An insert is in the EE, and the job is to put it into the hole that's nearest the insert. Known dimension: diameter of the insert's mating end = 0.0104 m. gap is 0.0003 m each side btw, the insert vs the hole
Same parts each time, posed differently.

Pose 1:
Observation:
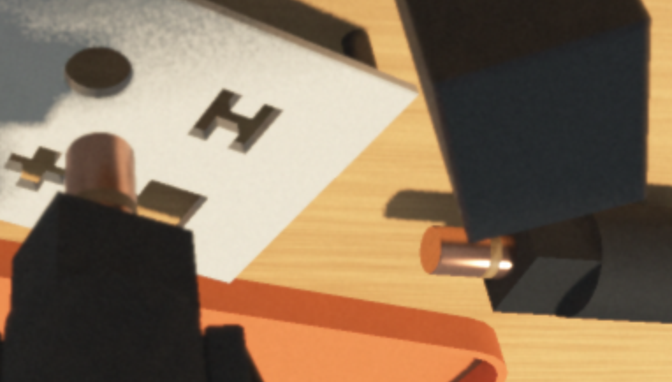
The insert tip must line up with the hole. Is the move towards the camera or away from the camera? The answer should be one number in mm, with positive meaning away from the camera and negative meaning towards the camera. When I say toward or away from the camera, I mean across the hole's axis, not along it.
0

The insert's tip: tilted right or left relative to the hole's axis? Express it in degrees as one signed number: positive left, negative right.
0.0

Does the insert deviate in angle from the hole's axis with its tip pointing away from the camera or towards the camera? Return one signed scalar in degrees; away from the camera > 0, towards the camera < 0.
0.0
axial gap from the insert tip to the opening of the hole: 17 mm

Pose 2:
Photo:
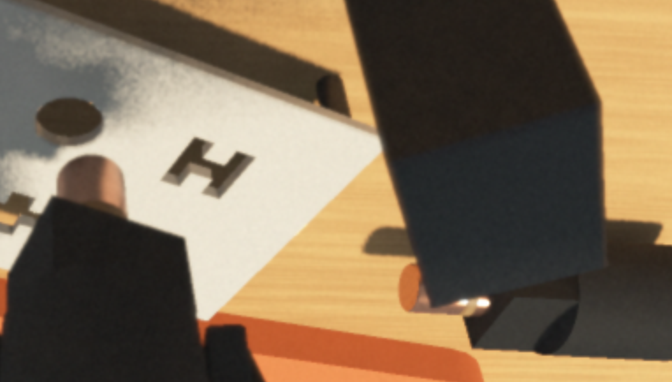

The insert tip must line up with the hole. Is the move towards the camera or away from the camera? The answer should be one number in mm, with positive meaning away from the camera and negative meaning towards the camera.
0

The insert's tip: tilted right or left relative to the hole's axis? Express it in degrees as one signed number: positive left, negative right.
1.9

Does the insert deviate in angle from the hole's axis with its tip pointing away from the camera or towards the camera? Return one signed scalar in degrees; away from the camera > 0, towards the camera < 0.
9.1
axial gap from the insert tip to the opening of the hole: 11 mm

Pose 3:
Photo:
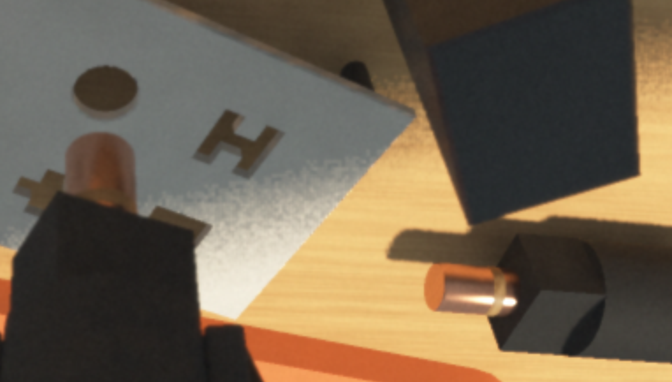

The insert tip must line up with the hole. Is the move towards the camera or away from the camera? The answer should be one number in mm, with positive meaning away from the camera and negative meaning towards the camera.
3

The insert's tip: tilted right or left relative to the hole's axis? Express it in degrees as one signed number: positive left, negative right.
0.5

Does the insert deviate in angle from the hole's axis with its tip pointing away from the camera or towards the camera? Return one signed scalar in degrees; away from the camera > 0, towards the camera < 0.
-6.8
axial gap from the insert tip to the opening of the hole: 19 mm
